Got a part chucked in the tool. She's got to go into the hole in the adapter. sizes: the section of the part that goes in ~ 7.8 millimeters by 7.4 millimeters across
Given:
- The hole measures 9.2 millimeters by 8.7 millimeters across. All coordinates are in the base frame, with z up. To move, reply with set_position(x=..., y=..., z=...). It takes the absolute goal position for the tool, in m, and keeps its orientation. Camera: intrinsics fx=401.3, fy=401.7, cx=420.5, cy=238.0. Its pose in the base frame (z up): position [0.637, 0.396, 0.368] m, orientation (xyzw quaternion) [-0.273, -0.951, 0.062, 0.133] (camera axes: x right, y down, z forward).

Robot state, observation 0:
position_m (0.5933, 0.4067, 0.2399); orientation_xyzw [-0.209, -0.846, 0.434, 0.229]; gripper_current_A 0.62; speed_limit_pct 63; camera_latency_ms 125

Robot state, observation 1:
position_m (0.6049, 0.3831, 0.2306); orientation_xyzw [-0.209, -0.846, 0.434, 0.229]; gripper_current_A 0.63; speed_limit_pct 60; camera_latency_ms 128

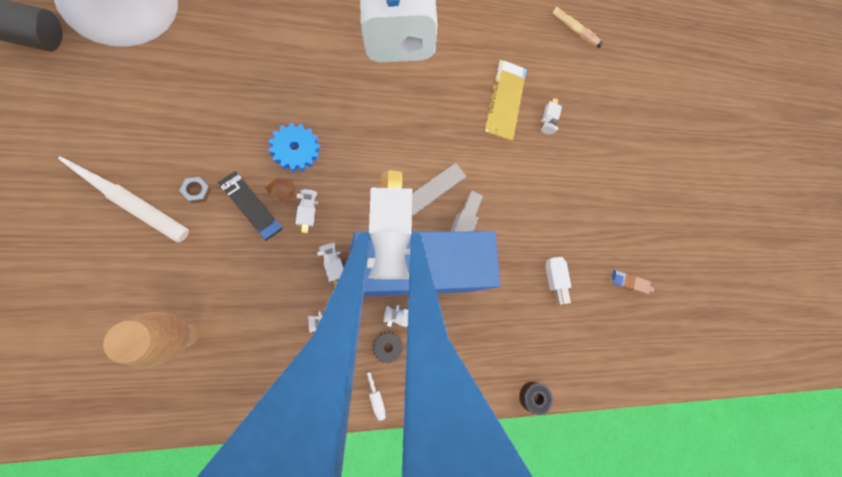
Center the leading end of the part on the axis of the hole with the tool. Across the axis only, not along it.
set_position(x=0.5975, y=0.3870, z=0.2390)

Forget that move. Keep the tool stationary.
set_position(x=0.6049, y=0.3831, z=0.2306)

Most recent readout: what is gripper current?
0.63 A
